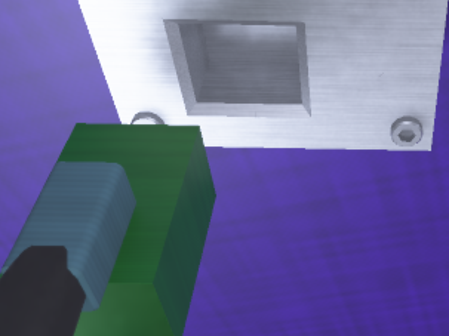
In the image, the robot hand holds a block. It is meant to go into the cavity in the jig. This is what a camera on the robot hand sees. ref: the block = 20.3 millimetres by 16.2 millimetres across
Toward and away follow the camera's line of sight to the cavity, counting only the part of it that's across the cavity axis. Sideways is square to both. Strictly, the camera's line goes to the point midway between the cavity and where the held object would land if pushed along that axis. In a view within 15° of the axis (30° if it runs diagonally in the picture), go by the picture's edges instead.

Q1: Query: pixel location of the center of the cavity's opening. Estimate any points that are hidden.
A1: (242, 71)
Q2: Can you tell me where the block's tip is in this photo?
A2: (150, 161)
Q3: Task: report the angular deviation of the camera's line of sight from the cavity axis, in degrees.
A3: 35
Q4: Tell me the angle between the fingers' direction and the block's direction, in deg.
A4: 0
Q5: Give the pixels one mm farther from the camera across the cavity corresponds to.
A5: 4.4
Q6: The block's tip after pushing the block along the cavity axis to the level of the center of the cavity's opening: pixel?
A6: (174, 95)
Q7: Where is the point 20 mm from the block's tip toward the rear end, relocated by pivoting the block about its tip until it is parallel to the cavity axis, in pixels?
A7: (119, 246)
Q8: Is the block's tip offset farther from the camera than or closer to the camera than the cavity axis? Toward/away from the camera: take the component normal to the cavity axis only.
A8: Farther
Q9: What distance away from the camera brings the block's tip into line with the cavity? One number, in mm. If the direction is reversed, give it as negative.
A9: -10.8
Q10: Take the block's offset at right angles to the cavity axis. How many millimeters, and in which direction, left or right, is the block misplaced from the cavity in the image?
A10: 10.6 mm, left
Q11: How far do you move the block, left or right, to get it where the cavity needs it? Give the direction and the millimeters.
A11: 10.6 mm right
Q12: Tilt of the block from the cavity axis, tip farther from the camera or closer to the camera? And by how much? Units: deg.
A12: 0 degrees
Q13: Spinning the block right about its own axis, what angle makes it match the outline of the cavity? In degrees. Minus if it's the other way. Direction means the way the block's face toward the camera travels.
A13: 0
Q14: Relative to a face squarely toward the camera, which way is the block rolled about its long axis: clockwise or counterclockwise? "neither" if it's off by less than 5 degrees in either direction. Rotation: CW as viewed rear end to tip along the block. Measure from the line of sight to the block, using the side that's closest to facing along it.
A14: Counterclockwise
